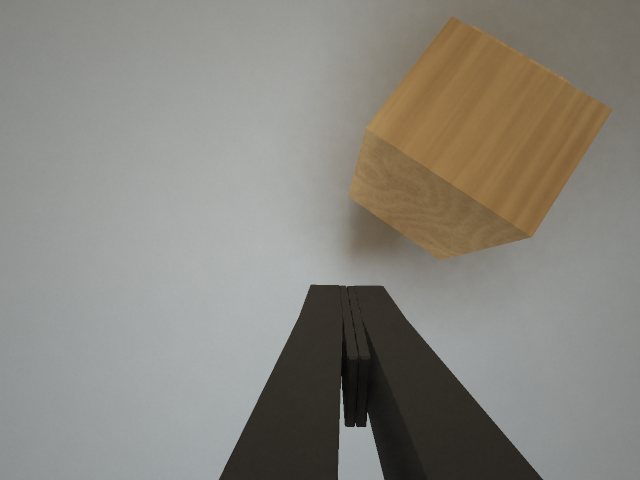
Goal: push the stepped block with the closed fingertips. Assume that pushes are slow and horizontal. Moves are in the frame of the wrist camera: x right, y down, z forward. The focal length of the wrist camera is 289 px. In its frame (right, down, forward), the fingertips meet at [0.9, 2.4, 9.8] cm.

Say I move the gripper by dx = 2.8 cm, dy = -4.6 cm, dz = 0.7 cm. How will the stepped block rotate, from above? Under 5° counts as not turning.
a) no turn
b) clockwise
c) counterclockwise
a
